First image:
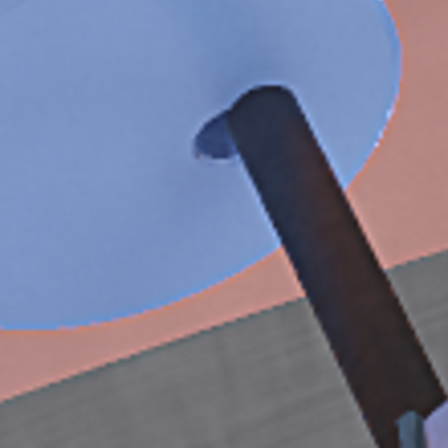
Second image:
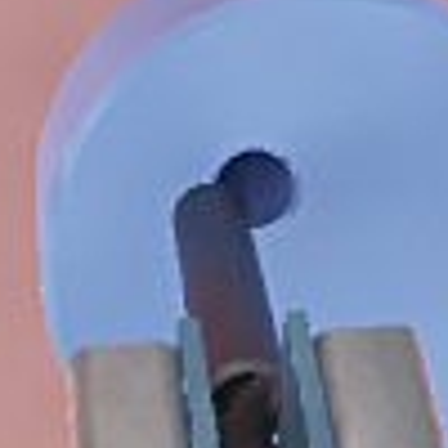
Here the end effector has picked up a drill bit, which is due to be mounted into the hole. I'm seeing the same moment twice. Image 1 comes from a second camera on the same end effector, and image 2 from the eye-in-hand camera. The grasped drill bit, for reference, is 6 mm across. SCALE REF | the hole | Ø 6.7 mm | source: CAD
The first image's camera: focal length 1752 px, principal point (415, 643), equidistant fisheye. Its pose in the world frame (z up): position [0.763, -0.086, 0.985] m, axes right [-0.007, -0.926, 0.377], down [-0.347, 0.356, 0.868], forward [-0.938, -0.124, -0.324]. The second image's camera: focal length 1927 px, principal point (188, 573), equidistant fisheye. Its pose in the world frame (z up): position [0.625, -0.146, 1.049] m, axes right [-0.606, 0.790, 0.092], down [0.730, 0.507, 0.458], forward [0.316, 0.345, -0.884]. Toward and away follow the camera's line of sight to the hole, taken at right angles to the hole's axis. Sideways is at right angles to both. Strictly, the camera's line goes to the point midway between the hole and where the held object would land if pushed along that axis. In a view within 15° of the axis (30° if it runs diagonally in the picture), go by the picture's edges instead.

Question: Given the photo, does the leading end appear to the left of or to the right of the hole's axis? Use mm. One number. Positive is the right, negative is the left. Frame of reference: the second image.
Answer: -4.2

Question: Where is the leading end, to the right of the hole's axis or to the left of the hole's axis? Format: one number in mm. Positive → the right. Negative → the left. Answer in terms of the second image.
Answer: -4.2

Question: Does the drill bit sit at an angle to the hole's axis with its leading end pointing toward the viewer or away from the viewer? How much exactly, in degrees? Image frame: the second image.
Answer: 1° toward

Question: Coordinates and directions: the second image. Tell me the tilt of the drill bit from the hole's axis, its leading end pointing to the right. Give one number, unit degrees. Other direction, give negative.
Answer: 3

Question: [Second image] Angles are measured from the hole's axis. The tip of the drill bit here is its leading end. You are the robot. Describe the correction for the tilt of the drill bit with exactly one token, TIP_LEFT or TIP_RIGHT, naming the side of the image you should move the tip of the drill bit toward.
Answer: TIP_LEFT
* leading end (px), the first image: (258, 107)
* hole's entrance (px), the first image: (237, 136)
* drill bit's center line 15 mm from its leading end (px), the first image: (325, 243)
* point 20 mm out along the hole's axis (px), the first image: (323, 328)
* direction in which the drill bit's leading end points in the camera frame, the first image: [-0.38, -0.85, 0.37]
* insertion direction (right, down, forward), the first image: [-0.38, -0.87, 0.32]
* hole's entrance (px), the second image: (255, 191)
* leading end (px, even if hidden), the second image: (209, 215)
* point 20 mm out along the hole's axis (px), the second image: (289, 268)
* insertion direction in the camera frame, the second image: [-0.09, -0.46, 0.88]
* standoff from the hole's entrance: 0.7 mm
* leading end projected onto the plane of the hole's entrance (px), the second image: (208, 213)
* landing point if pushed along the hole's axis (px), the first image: (255, 101)
